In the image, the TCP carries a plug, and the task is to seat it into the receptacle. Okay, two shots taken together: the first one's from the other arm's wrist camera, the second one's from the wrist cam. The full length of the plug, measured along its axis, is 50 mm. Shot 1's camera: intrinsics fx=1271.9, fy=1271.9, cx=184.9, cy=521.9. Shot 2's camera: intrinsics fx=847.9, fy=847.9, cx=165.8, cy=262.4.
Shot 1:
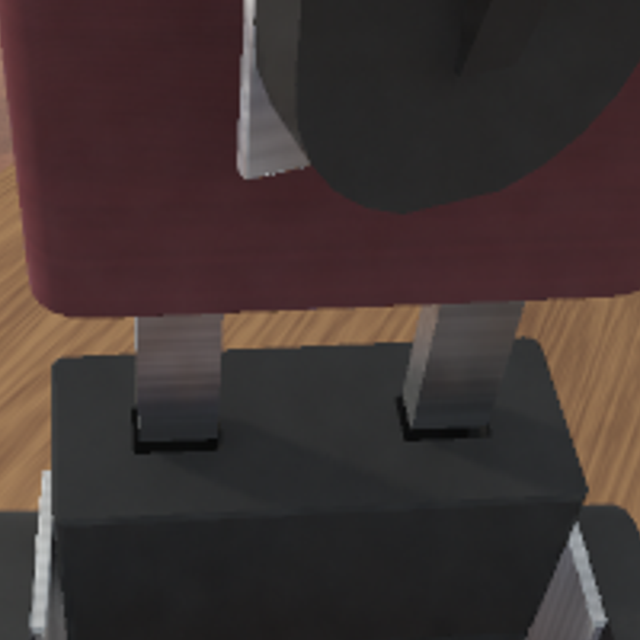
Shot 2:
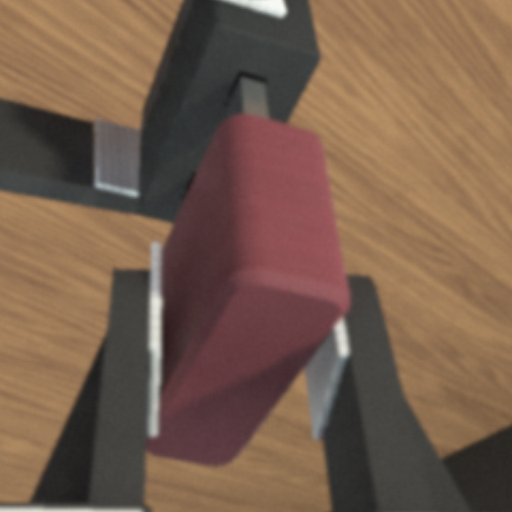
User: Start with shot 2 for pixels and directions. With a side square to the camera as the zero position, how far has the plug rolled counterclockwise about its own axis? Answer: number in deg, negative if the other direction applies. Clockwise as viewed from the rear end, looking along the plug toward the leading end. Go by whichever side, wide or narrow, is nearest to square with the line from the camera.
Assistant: -23
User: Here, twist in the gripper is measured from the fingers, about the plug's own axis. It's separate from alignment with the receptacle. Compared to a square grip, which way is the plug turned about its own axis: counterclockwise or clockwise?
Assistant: Clockwise
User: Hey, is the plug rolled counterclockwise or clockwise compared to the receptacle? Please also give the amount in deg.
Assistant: 0 deg
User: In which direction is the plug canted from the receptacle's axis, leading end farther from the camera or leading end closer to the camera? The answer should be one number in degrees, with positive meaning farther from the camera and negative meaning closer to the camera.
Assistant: 0
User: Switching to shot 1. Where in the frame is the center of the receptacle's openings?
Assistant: (310, 422)
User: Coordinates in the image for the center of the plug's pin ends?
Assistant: (310, 419)
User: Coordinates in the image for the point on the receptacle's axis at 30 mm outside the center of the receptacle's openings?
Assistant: (352, 108)
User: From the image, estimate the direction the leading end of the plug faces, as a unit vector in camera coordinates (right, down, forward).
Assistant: [-0.01, 0.60, 0.80]
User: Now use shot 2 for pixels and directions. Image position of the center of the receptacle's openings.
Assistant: (221, 143)
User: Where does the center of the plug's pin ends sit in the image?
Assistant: (221, 144)
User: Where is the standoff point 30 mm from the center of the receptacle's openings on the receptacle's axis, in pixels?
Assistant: (228, 273)
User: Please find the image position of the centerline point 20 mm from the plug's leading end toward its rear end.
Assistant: (225, 227)
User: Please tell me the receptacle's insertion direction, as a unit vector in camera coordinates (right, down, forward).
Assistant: [0.01, -0.73, 0.68]
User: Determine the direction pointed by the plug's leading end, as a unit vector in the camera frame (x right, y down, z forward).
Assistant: [0.01, -0.73, 0.68]
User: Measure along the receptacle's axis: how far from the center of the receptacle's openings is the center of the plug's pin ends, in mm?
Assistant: 0.4 mm
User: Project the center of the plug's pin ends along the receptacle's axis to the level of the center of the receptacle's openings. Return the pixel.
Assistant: (221, 143)
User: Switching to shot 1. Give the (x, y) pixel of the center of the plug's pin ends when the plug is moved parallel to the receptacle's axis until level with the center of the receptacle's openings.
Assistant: (310, 422)
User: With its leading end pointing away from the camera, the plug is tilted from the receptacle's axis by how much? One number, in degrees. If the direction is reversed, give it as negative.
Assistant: 0
